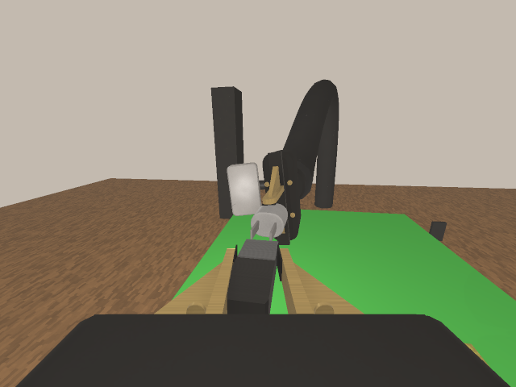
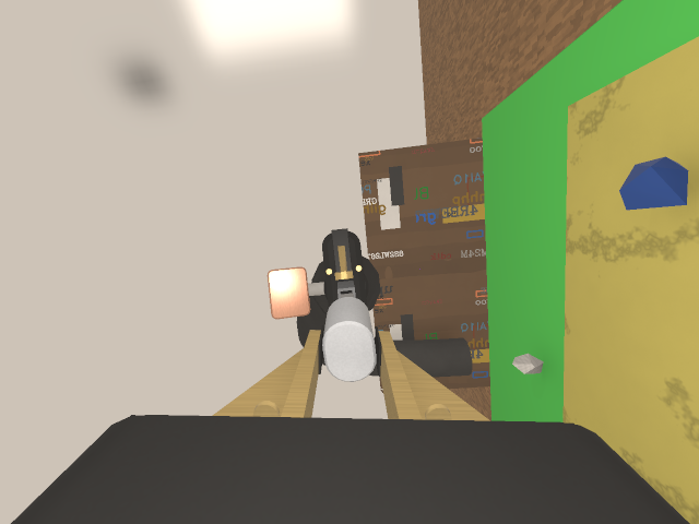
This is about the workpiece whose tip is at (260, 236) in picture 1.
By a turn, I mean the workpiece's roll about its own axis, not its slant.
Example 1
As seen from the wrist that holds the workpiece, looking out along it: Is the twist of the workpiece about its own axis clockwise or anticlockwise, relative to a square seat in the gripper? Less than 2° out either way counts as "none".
Anticlockwise
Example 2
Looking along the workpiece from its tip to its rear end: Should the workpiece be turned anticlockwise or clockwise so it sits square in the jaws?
Anticlockwise
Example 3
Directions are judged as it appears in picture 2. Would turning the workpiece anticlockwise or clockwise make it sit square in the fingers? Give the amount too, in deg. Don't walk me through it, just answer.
8° clockwise
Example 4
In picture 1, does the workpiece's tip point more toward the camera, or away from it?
Toward
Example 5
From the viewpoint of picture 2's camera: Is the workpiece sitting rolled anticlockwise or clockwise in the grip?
Anticlockwise
